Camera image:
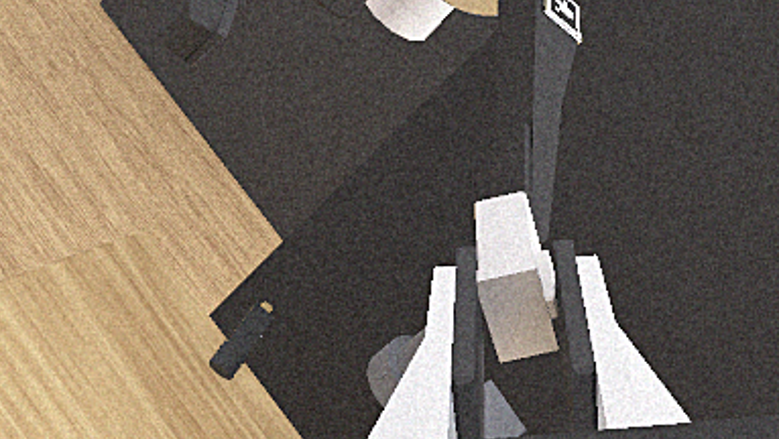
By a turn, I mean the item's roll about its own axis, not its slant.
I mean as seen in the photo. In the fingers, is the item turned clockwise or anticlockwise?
anticlockwise
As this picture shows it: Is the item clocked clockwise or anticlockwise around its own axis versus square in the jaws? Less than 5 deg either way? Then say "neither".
anticlockwise
